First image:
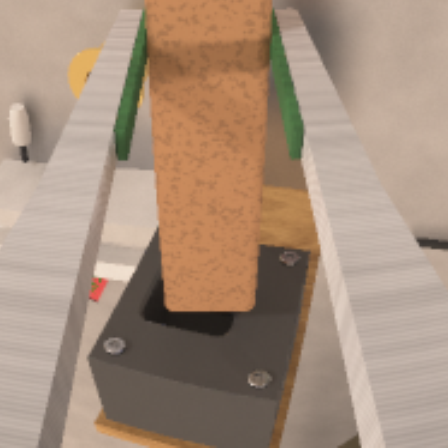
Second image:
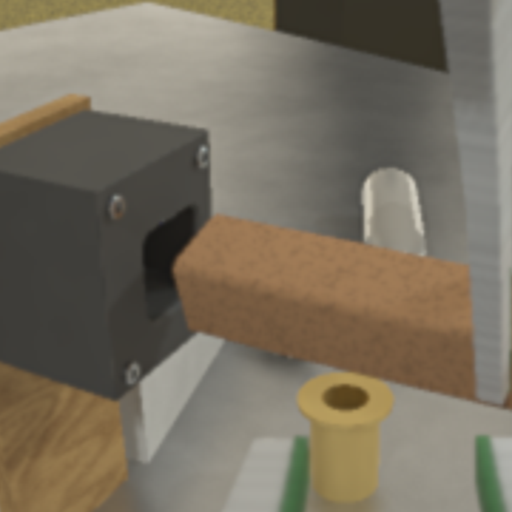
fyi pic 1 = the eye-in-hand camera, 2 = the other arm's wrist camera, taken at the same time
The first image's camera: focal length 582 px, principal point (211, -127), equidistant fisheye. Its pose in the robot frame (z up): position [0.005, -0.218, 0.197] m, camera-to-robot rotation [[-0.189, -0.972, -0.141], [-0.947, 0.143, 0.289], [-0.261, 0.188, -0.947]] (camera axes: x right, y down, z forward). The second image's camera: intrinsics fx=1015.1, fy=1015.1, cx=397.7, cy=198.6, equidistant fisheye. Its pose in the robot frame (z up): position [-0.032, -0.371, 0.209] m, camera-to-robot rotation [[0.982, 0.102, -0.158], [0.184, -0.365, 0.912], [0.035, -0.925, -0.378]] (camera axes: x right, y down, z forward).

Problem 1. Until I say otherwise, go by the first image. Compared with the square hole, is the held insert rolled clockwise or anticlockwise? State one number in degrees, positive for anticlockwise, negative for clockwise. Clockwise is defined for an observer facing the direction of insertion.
16
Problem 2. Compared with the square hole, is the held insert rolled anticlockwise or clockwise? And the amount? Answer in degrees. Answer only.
16° anticlockwise
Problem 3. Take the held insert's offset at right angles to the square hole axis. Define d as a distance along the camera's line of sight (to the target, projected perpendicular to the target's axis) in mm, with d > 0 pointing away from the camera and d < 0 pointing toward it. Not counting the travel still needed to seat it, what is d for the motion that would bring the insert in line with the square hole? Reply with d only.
4.0
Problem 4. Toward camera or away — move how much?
4.0 mm away from the camera.
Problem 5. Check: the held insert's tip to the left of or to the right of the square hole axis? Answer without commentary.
Right
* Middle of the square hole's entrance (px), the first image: (195, 295)
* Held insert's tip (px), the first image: (209, 279)
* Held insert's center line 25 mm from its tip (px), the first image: (209, 216)
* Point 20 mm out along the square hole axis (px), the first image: (193, 250)
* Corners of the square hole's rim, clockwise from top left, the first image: (167, 257), (248, 272), (227, 336), (138, 316)
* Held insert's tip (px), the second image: (204, 272)
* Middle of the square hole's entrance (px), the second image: (174, 264)
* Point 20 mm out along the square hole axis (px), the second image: (242, 280)
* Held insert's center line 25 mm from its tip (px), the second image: (297, 294)
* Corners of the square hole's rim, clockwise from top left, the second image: (143, 238), (197, 203), (201, 287), (150, 327)
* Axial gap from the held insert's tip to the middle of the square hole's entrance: 12.3 mm
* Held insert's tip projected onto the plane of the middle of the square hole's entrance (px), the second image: (162, 262)
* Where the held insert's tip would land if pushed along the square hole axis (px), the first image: (210, 305)
